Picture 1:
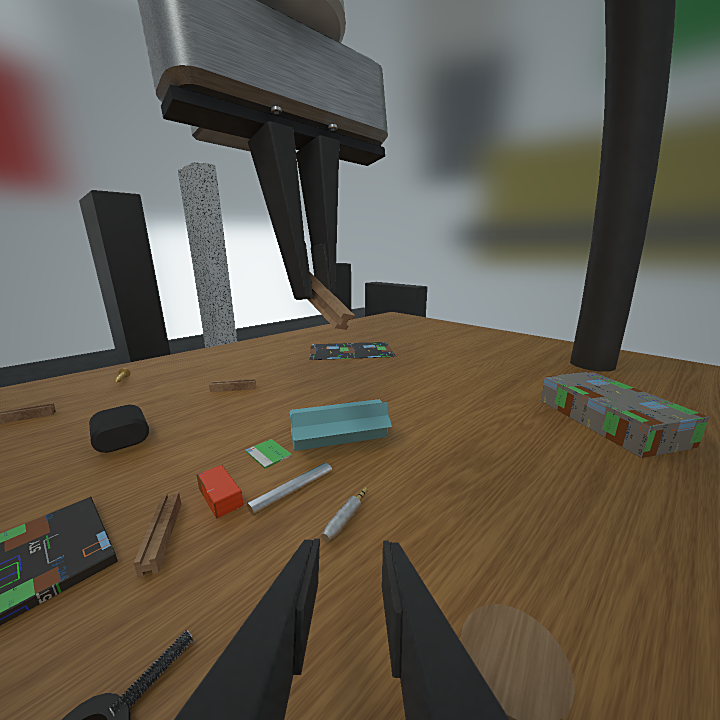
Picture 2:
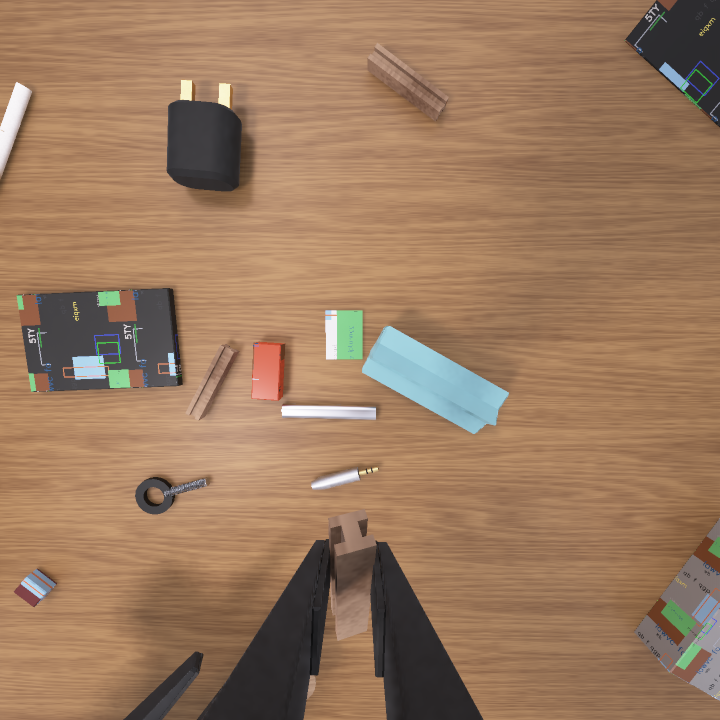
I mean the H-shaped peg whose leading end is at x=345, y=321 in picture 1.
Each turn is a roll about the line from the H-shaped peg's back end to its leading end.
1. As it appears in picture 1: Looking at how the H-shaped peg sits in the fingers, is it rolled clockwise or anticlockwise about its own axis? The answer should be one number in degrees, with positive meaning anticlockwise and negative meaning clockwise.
-17
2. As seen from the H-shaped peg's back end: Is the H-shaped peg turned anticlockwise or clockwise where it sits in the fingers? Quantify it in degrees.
anticlockwise, 17°
